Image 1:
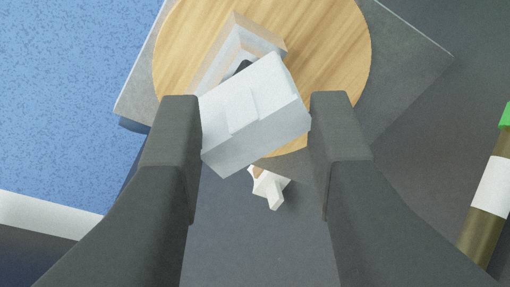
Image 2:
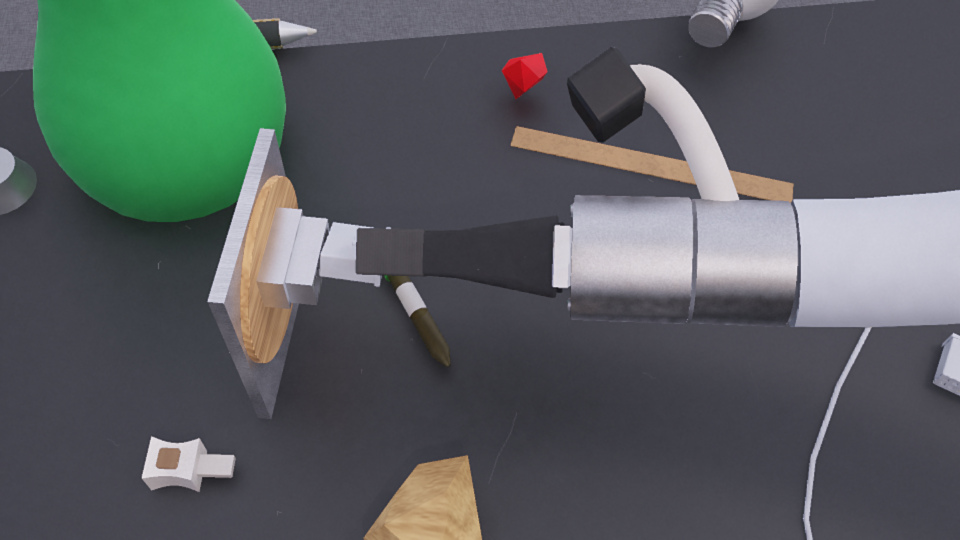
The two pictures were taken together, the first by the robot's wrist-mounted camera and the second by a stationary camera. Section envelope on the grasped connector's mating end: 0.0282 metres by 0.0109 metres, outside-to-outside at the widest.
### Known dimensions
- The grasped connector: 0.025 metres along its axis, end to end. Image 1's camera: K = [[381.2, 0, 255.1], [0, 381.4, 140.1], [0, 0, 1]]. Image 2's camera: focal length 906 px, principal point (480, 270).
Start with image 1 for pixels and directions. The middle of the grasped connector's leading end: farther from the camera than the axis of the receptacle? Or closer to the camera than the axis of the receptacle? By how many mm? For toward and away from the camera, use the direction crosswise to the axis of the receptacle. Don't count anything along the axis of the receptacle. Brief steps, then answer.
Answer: Image 1: leading end at (243, 87), receptacle at (235, 101)
Image 2: leading end at (326, 248), receptacle at (322, 261)
Let g be the gap along the axis, d the offset away from image 1's camera, and s the offset to the right in image 1
s ≈ 3.1 mm
In image 1 it looks -4.1 mm out along the axis: 0.57 g + 0.82 d - 0.02 s = -4.1
In image 2 it looks 1.2 mm out along the axis: 0.98 g + 0.02 d + 0.2 s = 1.2
Solving: g = 0.7 mm, d = -5.4 mm
Final answer: Closer, 5.4 mm

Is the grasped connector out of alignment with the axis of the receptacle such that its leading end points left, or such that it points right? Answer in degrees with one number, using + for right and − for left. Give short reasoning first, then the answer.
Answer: Leading end at (243, 87)
20 mm back along its center line: (254, 129)
If it were straight, that would be at (251, 127)
The difference has a component of 3.4 px right
At about 3.74 px/mm, that's 3.4 / 3.74 = 0.9 mm
Its back end leans asin(0.9 / 20) = 3° that way, so its leading end points left
Final answer: -3

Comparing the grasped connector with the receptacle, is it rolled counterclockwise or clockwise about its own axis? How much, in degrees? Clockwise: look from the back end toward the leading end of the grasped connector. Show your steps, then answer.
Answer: Across its leading end, its midline runs from (206, 110) to (283, 62)
Matched to the receptacle, that would run from (221, 119) to (269, 50)
So it's rolled about 26° clockwise
Final answer: Clockwise, 26°

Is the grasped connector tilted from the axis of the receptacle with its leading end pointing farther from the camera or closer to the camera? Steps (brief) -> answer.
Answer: If it were straight, the grasped connector would be seen about 33° from end-on
It's seen about 35° from end-on
Its back end leans 35 - 33 = 2° farther from the camera, so its leading end points closer to the camera
Final answer: Closer

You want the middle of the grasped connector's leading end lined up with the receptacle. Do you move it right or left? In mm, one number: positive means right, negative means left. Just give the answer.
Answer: -3.1

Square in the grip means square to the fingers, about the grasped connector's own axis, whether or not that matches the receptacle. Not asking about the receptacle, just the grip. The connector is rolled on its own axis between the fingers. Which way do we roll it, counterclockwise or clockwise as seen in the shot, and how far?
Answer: Clockwise, 30°

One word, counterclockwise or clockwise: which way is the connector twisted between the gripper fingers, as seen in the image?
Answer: counterclockwise

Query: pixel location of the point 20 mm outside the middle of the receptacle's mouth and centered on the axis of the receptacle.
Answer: (241, 142)

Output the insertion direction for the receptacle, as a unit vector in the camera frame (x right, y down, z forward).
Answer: [-0.12, -0.64, 0.76]

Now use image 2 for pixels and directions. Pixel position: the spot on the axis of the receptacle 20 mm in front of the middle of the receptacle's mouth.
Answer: (369, 266)

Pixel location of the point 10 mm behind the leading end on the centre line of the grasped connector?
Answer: (350, 251)

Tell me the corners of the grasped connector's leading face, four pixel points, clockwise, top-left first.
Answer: (333, 221), (332, 242), (319, 277), (320, 254)

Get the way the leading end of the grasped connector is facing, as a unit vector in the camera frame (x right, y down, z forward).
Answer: [-0.99, -0.13, -0.02]

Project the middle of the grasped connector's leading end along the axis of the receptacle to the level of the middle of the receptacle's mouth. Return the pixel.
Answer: (324, 248)

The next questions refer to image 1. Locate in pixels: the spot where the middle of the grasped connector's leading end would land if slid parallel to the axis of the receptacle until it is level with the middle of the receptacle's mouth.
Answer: (243, 85)

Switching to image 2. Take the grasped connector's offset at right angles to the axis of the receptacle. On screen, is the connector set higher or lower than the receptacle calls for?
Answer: higher

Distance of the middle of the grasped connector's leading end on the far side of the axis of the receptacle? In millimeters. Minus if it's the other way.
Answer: 2.5

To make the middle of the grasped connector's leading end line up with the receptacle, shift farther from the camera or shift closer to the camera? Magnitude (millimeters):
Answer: Closer, 2.5 mm
